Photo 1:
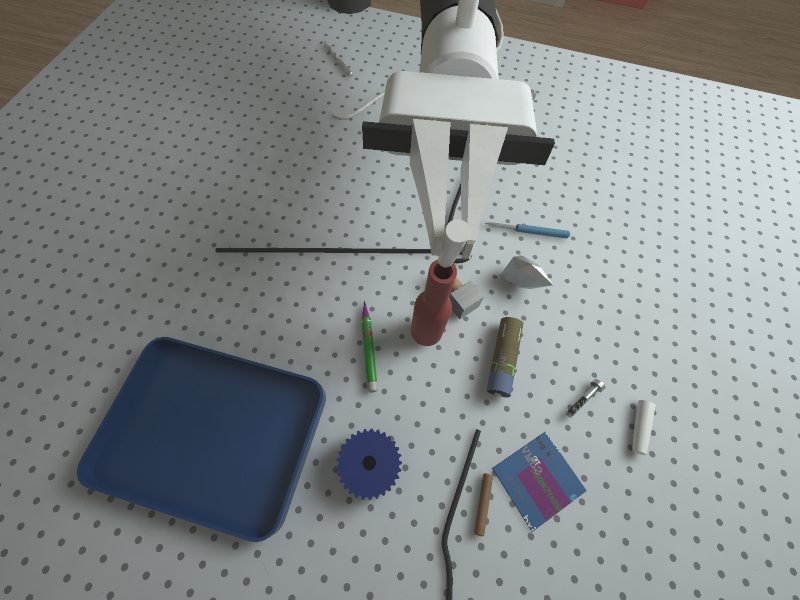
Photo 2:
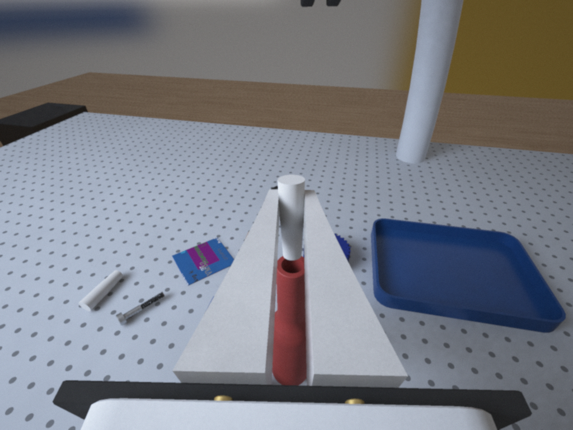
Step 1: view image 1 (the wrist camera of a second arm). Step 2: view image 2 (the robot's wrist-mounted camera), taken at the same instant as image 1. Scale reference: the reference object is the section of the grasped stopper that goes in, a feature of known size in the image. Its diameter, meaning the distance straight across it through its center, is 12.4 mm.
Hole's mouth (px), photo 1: [443, 270]
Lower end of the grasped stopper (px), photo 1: [445, 259]
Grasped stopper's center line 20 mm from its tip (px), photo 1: [450, 247]
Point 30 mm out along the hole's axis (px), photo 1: [449, 247]
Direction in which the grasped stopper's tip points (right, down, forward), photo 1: [-0.03, 0.25, 0.97]
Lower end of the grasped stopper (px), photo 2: [292, 254]
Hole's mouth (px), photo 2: [292, 264]
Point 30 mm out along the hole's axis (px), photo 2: [293, 224]
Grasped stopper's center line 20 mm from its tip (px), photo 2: [291, 222]
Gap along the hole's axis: 10.5 mm
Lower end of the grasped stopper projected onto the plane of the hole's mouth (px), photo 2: [292, 268]
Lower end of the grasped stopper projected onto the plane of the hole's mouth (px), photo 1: [443, 267]
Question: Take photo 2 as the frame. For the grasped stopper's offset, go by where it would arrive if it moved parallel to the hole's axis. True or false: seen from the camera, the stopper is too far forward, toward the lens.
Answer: True
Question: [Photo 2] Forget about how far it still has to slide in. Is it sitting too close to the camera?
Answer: Yes
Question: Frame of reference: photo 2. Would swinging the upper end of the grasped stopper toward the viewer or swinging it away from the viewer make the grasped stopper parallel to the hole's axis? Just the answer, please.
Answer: Toward
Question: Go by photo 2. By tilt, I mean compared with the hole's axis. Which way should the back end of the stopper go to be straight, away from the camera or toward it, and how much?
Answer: Toward the camera, 9 degrees.
